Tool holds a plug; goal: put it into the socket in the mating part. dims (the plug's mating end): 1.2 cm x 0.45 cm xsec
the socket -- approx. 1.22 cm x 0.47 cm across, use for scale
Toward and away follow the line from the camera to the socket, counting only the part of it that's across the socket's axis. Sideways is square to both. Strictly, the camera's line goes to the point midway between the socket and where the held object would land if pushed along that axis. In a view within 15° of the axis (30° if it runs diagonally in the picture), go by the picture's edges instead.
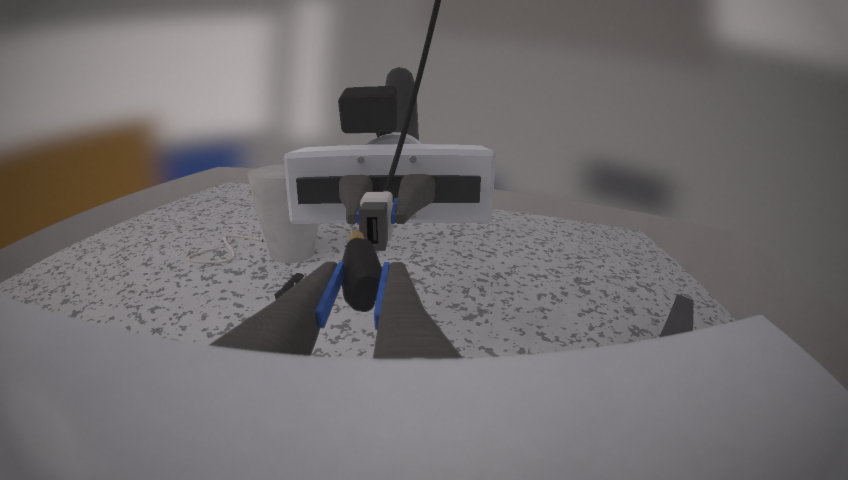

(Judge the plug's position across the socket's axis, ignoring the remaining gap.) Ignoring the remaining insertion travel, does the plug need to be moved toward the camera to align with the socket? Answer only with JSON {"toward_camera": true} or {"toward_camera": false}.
{"toward_camera": true}
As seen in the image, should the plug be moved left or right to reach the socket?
Right
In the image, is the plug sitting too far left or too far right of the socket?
Left
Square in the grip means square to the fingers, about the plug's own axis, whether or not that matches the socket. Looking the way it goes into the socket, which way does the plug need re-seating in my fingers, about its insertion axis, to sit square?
Counterclockwise
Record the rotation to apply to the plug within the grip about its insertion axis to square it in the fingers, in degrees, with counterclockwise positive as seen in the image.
+20°
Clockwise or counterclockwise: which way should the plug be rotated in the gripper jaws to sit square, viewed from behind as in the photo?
Counterclockwise
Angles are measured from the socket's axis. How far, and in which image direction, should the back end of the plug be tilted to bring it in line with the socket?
16° to the left
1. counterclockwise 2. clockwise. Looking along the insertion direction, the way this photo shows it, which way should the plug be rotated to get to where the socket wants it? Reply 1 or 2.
1
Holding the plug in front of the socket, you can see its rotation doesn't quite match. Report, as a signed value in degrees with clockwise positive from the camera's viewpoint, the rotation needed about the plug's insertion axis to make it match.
-20 degrees
